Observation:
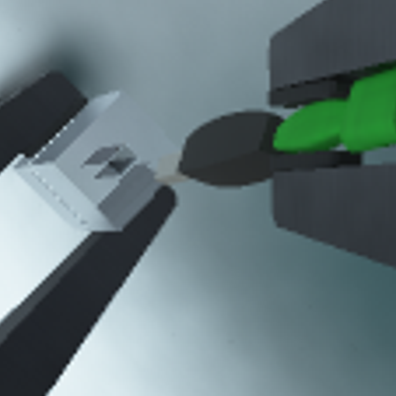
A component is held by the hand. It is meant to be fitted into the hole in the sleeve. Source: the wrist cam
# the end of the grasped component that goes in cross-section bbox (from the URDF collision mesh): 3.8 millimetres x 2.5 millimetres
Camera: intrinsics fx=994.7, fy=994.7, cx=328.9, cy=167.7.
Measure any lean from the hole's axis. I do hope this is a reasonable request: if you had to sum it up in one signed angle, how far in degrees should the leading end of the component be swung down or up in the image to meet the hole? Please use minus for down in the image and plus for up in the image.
+4.2°
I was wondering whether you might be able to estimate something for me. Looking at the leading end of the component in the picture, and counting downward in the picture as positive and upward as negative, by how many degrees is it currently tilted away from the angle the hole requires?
+4.2°
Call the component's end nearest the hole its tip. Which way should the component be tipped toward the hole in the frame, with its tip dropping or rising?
rising
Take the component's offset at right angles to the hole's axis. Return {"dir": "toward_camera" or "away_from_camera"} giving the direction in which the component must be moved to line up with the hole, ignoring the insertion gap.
{"dir": "toward_camera"}
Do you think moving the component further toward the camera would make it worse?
No
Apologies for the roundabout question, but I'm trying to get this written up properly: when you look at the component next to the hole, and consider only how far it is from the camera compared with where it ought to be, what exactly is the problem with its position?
It's too far from the camera
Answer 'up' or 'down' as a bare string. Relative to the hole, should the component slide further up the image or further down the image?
up
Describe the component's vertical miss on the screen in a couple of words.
Too far down
